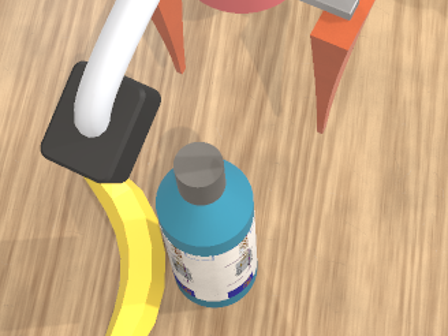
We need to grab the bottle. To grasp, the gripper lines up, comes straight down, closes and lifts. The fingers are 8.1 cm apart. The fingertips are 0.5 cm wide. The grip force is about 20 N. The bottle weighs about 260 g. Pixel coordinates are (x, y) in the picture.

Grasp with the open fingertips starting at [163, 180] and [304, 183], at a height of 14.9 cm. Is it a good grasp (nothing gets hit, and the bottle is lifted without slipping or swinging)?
Yes
